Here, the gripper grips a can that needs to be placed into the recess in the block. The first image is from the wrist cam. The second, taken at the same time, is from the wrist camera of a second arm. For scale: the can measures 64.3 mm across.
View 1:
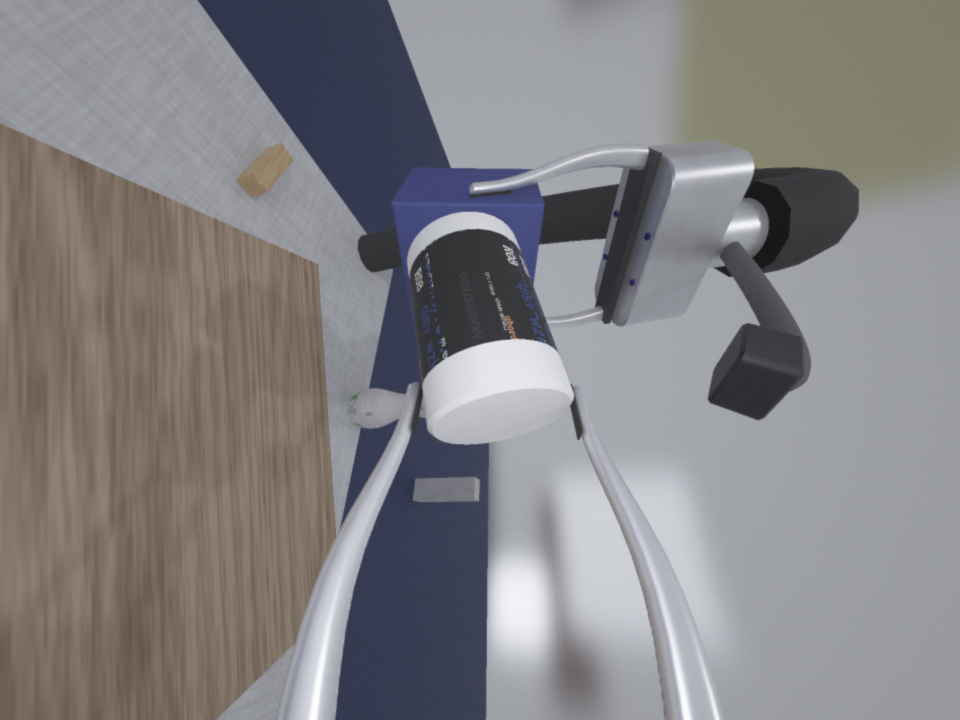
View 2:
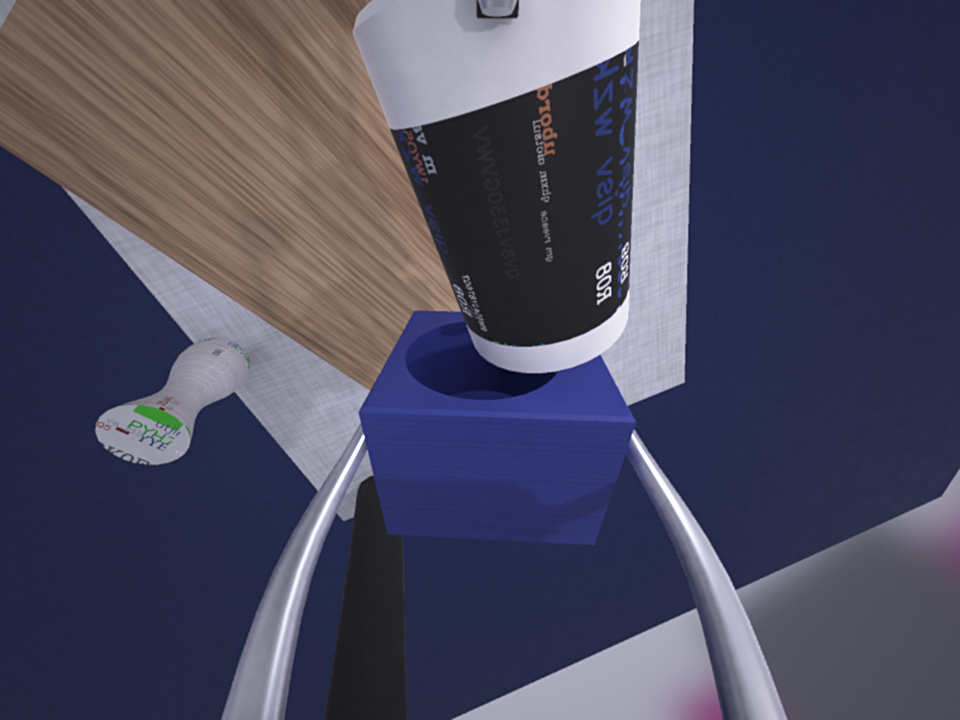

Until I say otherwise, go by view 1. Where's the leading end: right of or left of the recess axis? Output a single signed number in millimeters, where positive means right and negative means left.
-7.7
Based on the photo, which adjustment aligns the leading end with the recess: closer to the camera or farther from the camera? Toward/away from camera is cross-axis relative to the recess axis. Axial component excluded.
Farther
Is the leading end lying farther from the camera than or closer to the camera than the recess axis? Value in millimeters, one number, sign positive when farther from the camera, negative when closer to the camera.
-25.5
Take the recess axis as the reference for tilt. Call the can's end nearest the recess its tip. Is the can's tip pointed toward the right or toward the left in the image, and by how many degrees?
Toward the left, 14°
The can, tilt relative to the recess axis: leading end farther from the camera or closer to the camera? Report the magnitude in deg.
Closer, 14 degrees
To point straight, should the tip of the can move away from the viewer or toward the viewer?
away
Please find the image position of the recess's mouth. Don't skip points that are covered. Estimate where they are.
(472, 286)
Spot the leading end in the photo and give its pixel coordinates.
(463, 259)
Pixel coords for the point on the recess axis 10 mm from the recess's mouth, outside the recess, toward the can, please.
(472, 294)
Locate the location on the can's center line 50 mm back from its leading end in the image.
(479, 327)
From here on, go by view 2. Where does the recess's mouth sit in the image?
(482, 352)
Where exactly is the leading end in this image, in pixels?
(545, 319)
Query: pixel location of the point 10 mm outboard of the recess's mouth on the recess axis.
(483, 331)
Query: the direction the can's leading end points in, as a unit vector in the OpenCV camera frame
[0.27, 0.69, 0.67]
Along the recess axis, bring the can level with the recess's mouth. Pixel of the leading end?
(541, 348)
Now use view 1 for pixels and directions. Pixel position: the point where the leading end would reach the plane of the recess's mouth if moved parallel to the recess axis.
(464, 248)
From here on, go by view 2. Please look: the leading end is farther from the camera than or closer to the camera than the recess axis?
Farther
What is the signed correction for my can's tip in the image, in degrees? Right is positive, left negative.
-15°
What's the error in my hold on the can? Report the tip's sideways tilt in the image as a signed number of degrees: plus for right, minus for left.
15°
